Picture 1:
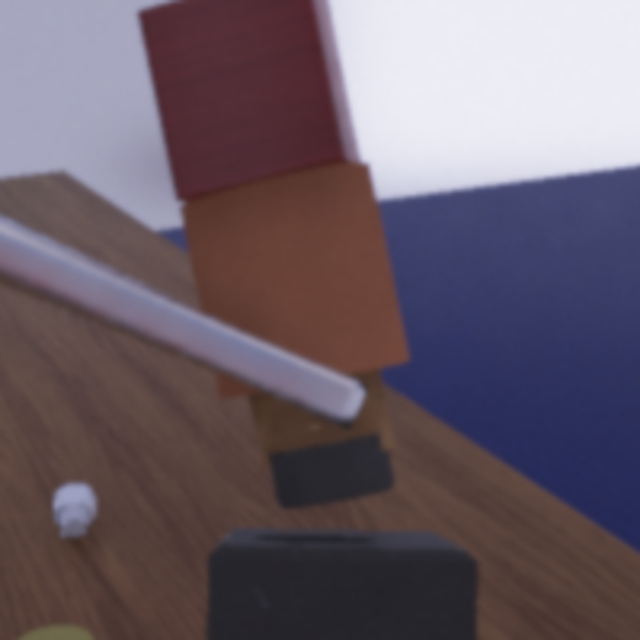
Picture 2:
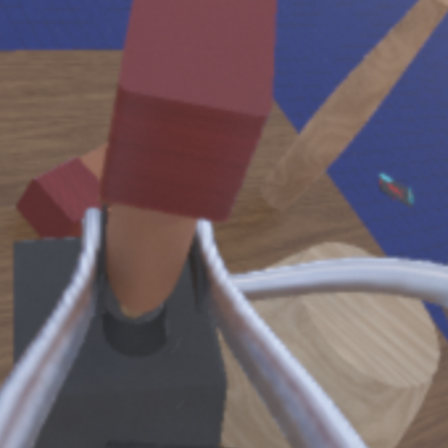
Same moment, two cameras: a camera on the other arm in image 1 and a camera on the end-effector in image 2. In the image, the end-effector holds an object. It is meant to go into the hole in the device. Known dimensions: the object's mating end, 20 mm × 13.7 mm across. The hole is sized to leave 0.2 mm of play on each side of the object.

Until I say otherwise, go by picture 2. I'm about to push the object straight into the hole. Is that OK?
No. Tilt the object's rear end 6° left and 12° away from the camera, pivoting on its tip. Turn it 13° counterclockwise, as seen from its rear end. Move the object 4 mm toward the camera. Then slide it straight in.
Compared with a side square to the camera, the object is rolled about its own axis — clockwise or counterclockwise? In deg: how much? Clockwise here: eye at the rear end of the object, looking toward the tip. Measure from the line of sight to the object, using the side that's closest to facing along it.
counterclockwise, 6°
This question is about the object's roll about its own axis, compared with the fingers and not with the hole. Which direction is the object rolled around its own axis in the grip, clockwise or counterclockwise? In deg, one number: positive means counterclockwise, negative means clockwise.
-8
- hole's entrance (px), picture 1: (314, 539)
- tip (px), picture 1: (336, 496)
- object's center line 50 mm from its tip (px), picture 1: (275, 199)
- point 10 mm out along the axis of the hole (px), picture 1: (315, 478)
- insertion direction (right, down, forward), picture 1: [-0.02, 1.00, -0.03]
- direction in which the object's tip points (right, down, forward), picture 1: [0.20, 0.98, 0.04]
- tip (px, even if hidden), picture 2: (134, 280)
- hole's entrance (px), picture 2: (134, 315)
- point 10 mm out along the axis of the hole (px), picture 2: (135, 285)
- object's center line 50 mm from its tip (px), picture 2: (169, 150)
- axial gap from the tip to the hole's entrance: 7 mm
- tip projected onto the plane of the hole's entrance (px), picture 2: (134, 301)
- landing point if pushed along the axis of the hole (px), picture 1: (336, 539)
